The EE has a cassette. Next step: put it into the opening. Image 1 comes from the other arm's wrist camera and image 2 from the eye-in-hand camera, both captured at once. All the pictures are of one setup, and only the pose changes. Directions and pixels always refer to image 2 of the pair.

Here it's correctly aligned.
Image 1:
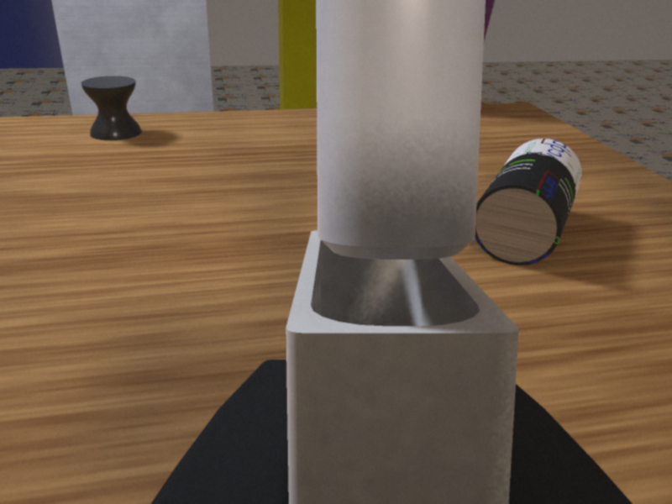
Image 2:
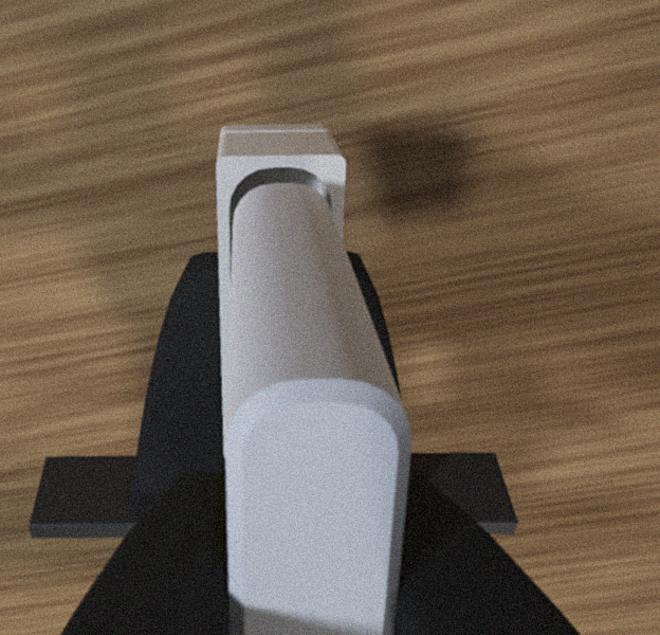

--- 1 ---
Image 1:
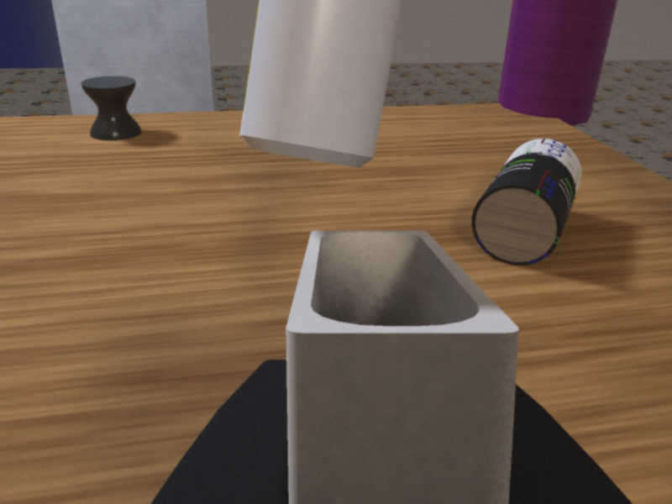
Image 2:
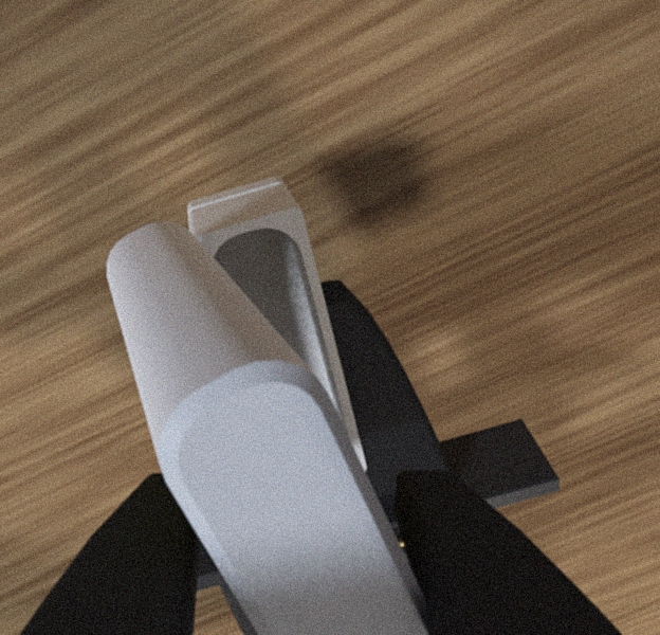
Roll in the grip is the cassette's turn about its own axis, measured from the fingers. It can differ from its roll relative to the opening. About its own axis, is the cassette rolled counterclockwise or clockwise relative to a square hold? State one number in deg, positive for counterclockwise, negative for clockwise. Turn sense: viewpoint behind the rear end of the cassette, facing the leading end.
24
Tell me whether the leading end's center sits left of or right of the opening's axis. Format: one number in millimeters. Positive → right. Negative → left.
-13.9
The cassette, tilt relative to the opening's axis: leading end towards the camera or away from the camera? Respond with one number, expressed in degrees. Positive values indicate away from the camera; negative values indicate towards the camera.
2
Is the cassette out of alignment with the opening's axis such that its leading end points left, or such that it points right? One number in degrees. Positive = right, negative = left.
-9
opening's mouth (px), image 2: [284, 364]
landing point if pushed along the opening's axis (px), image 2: [205, 331]

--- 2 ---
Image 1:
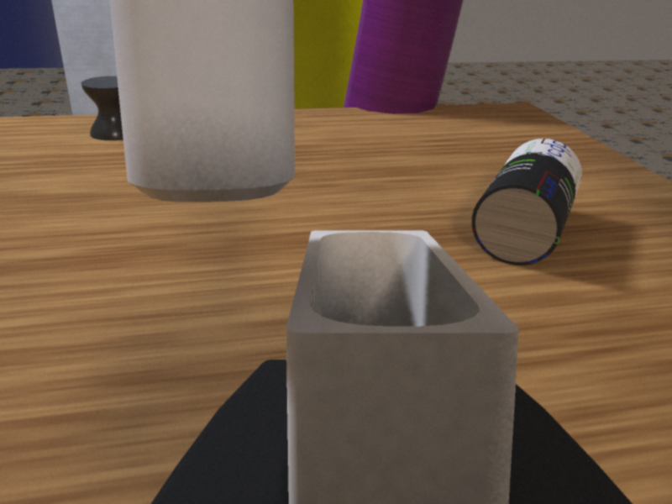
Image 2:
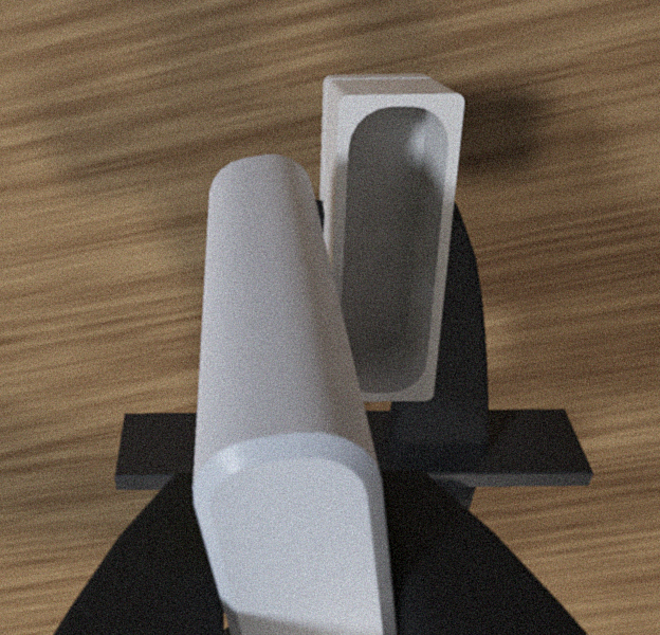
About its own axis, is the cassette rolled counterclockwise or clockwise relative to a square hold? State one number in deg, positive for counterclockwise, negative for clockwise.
9
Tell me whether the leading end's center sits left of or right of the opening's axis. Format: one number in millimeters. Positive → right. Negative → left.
-21.0
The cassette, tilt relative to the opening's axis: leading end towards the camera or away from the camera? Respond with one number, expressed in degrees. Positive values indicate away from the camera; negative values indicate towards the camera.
-8
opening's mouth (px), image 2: [390, 261]
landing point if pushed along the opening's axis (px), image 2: [275, 273]

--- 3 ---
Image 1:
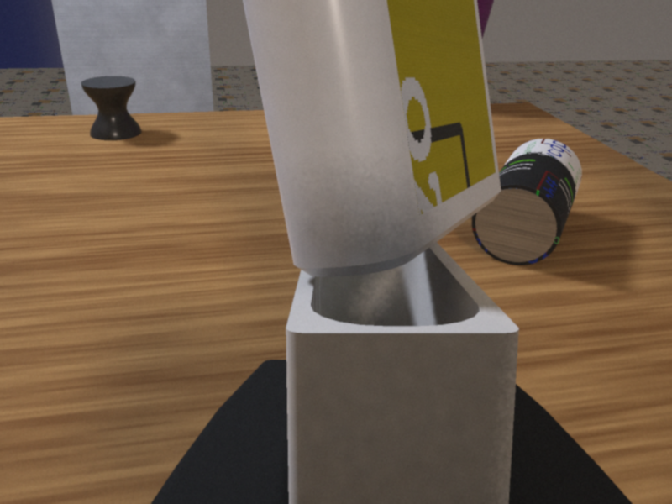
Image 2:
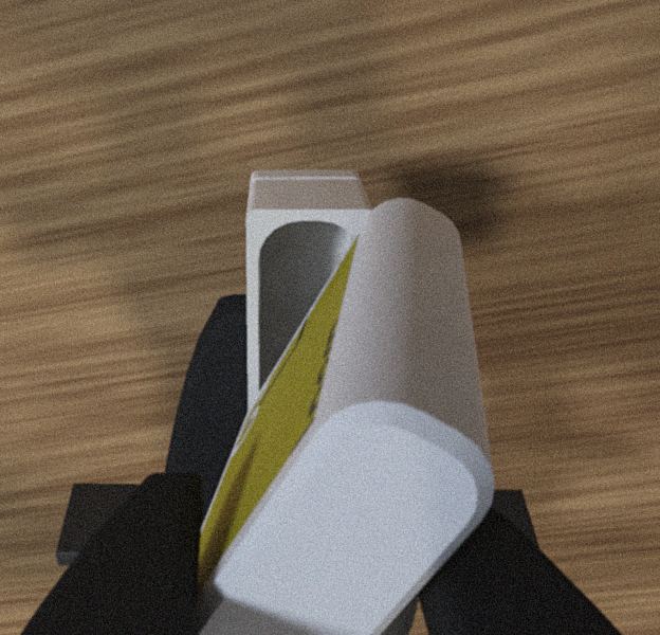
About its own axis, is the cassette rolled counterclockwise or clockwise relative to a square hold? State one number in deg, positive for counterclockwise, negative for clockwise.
-27
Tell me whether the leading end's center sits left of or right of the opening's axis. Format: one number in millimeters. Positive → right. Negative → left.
7.4
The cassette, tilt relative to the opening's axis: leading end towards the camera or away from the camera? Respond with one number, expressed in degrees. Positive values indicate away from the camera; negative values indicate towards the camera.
2
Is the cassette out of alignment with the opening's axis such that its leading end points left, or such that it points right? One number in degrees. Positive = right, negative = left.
10
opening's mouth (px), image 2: [306, 370]
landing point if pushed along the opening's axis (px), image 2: [342, 330]
